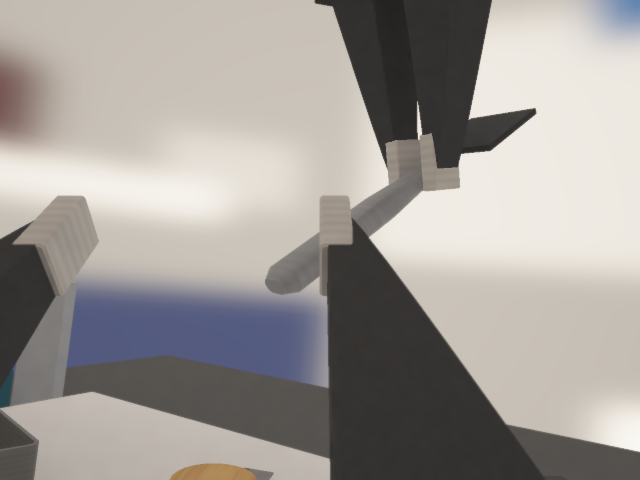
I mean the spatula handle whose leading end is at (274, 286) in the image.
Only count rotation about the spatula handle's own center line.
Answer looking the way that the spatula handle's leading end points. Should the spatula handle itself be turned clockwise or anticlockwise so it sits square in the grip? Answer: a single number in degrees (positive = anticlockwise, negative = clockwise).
-4
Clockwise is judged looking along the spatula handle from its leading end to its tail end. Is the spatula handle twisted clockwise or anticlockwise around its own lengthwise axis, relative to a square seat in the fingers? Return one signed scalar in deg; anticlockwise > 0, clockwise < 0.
-4
